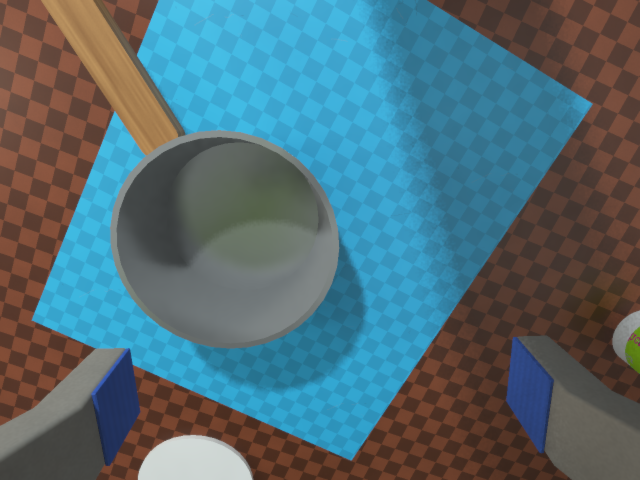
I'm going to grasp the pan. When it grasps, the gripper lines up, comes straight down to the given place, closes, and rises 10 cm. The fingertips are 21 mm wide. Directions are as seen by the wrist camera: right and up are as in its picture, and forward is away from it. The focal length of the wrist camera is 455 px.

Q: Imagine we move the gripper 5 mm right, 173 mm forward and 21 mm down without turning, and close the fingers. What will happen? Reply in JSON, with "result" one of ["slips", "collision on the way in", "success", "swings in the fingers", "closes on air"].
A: {"result": "collision on the way in"}

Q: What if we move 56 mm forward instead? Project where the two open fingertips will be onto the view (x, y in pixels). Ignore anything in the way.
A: (191, 338) and (452, 330)

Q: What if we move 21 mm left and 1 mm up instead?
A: (60, 377) and (434, 366)
